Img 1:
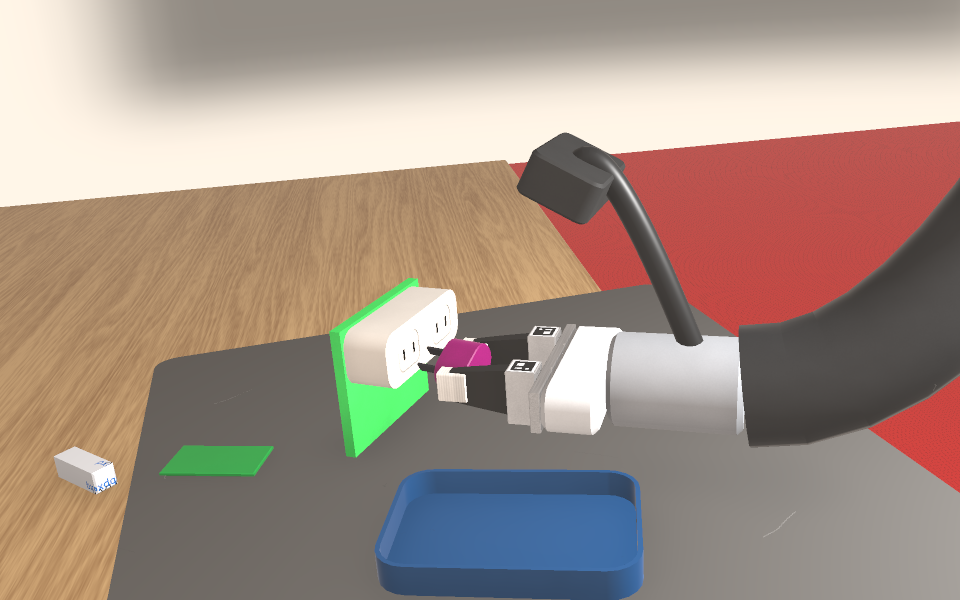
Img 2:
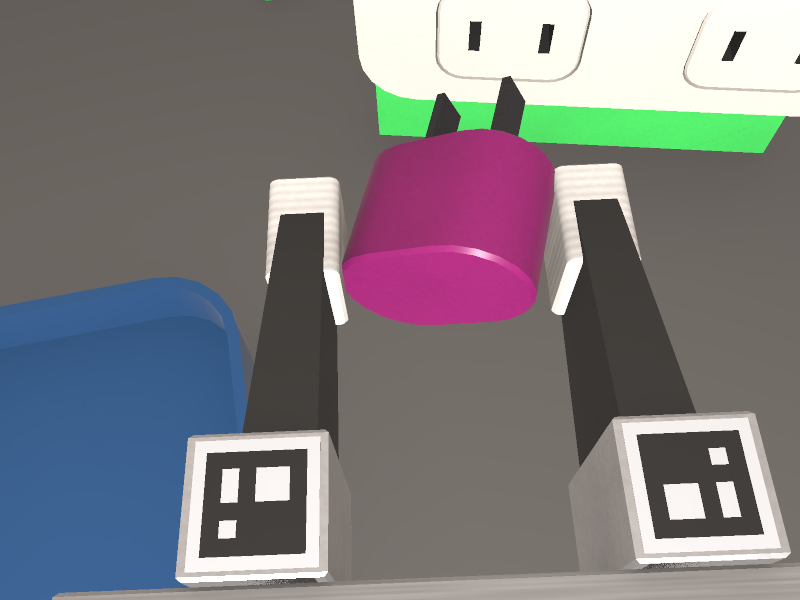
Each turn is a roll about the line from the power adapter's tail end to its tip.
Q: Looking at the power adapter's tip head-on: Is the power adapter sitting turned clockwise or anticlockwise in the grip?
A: Clockwise

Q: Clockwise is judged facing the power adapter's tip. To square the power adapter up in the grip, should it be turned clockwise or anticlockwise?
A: Anticlockwise

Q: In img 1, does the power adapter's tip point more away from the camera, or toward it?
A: Away

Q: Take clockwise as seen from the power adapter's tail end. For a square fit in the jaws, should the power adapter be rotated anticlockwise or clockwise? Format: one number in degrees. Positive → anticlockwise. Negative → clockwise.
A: -30

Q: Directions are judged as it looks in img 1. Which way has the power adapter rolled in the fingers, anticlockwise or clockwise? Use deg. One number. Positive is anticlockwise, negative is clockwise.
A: 30
